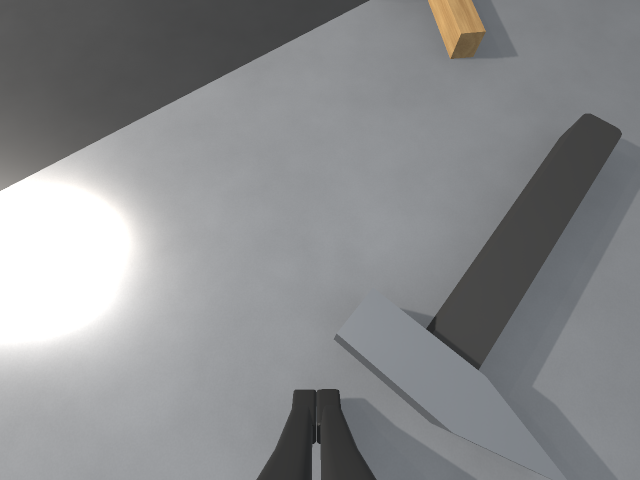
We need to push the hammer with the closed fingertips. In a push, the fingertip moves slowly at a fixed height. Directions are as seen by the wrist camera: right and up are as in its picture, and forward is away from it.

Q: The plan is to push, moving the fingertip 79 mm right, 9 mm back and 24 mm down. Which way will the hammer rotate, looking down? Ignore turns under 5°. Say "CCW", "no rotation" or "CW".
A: no rotation

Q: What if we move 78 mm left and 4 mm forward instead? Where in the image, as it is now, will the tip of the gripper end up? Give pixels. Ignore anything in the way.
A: (140, 393)

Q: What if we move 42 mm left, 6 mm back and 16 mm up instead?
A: (214, 366)
